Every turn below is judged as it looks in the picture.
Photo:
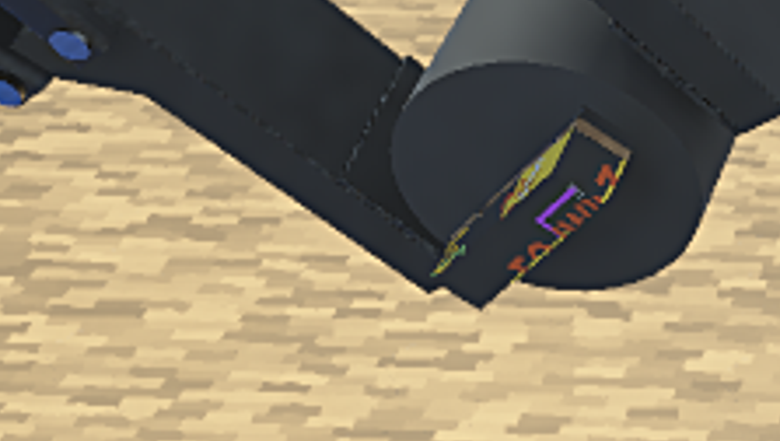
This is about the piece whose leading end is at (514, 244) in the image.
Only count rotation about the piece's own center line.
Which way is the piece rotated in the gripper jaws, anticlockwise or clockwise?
anticlockwise
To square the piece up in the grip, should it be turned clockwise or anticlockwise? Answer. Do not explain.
clockwise
